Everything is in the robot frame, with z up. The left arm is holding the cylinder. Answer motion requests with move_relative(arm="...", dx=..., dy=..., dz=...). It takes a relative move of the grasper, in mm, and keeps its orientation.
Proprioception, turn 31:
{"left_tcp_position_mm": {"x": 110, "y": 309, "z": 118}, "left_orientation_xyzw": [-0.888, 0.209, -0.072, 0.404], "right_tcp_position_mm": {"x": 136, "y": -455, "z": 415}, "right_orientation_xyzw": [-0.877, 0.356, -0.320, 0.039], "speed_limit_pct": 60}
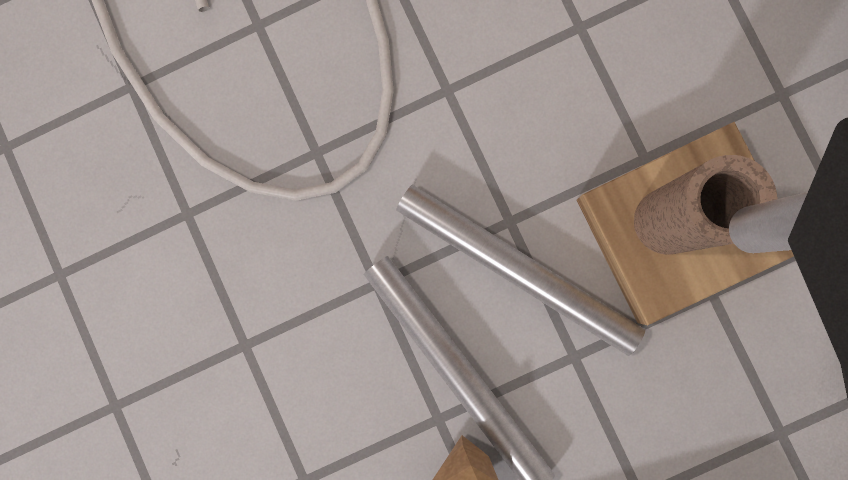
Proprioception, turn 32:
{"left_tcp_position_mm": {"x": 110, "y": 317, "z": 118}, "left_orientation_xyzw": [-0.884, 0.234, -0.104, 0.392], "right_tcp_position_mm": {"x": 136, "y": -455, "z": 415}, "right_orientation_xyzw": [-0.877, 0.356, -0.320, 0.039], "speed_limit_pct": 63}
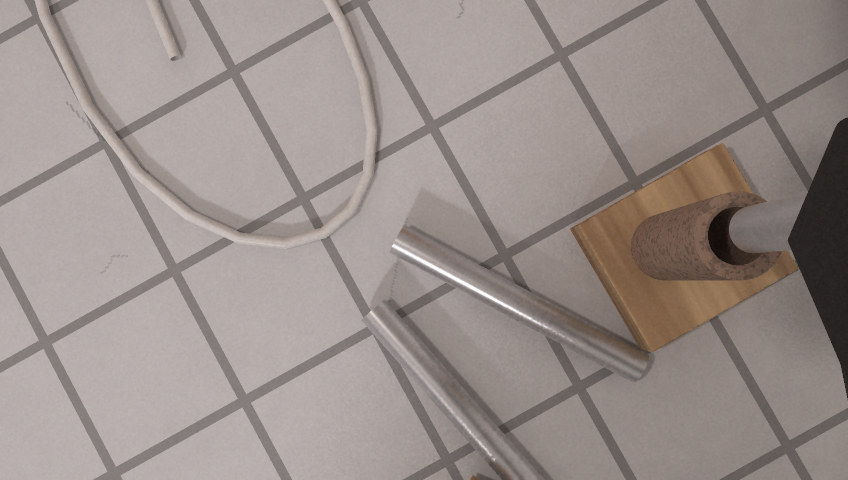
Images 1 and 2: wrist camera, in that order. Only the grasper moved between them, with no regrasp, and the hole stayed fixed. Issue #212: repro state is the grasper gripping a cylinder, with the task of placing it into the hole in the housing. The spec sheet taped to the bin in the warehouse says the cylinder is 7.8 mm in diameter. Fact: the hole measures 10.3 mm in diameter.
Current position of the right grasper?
{"x": 136, "y": -455, "z": 415}
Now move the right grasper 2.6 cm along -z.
move_relative(arm="right", dx=0, dy=0, dz=-26)
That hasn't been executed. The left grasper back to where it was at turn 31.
move_relative(arm="left", dx=0, dy=-8, dz=0)
